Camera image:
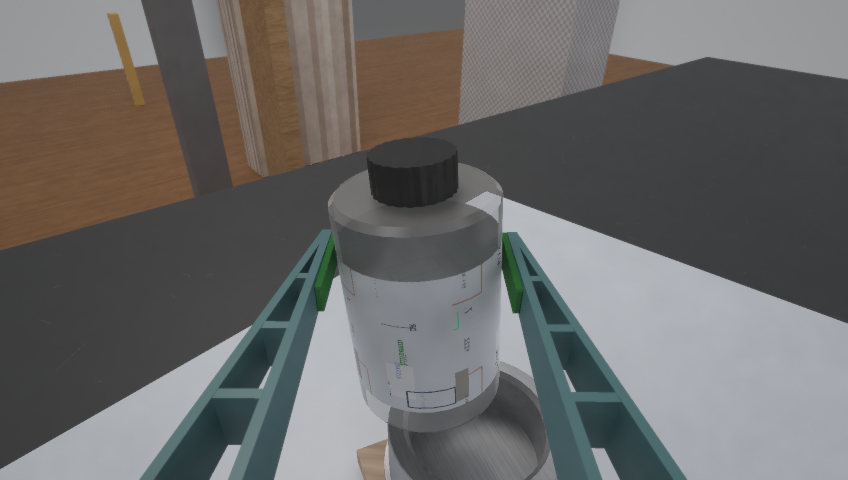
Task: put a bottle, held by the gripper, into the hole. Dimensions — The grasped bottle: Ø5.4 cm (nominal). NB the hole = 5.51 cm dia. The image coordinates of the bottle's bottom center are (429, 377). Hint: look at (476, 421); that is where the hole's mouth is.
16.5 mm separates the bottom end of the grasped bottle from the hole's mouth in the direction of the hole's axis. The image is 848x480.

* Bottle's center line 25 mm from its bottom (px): (425, 328)
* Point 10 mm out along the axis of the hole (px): (478, 404)
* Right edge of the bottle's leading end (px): (493, 380)
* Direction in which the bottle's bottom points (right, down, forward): [0.06, 0.87, 0.49]

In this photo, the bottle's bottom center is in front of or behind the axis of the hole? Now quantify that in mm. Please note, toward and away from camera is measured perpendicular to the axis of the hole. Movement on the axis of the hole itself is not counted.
Behind, 5 mm
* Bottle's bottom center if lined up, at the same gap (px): (479, 393)

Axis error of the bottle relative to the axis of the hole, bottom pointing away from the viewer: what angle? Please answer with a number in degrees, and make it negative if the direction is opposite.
-1.9

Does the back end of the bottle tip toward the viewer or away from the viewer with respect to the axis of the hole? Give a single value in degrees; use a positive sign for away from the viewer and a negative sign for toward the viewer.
1.9

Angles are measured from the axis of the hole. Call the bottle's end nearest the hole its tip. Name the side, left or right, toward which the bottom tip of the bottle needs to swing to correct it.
left

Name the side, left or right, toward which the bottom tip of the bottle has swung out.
right
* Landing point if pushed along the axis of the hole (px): (428, 405)
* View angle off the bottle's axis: 44.0°
